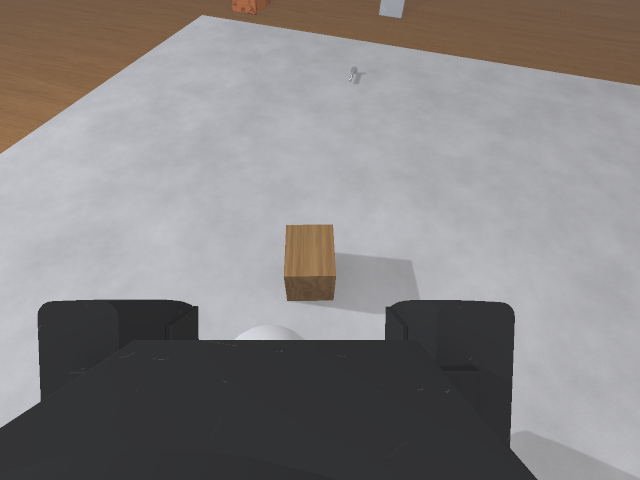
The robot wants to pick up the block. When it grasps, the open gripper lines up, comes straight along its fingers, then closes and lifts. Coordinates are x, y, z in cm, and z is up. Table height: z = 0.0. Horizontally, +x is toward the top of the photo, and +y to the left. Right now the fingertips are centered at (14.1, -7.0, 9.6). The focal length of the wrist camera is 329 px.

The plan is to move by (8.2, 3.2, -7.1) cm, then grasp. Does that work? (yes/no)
no

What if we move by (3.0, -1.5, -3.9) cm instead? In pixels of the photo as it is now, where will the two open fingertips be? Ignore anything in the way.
(252, 302) and (392, 302)

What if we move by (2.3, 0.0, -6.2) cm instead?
(233, 327) and (364, 327)

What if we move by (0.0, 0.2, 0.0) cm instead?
(194, 323) and (380, 323)

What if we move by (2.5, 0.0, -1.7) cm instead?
(217, 293) and (374, 293)
